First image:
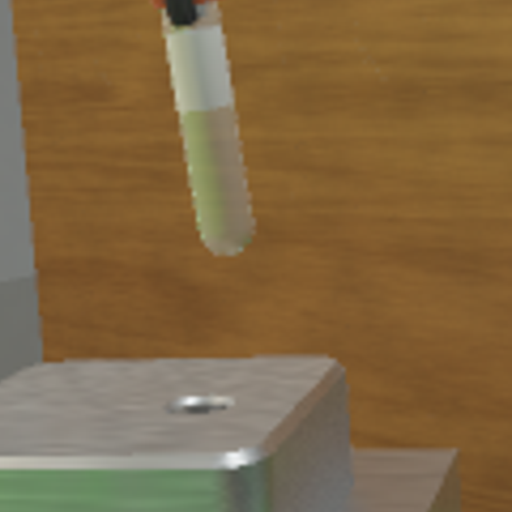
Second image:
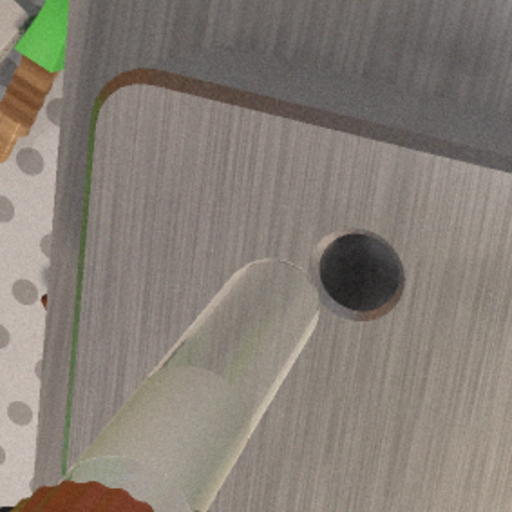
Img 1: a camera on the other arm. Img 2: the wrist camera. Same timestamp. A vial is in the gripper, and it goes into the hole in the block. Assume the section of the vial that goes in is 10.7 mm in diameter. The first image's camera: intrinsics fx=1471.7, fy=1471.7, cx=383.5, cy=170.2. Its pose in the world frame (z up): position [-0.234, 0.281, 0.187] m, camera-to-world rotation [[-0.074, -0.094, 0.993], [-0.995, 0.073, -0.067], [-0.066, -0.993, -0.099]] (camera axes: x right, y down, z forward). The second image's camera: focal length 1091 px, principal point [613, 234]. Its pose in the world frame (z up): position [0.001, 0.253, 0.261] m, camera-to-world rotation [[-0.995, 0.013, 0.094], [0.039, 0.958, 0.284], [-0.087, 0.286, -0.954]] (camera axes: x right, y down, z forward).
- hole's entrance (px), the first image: [198, 405]
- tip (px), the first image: [230, 253]
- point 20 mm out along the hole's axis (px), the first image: [190, 305]
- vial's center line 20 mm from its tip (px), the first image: [213, 153]
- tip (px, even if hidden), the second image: [284, 287]
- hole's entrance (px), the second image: [356, 275]
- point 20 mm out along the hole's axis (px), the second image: [307, 326]
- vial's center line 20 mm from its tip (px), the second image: [225, 370]
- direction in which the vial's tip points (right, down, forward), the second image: [0.01, -0.36, 0.93]
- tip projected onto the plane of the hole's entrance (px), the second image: [363, 217]
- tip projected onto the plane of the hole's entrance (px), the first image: [242, 403]

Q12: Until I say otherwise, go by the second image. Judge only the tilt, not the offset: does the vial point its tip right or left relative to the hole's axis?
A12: left

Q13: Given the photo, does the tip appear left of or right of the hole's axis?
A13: right

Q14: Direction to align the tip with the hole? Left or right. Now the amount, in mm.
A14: 1.6 mm left

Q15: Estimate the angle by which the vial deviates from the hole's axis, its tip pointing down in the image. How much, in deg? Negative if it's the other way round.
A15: -4.6

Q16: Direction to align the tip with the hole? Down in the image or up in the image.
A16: down

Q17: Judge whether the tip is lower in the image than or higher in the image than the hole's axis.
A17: higher
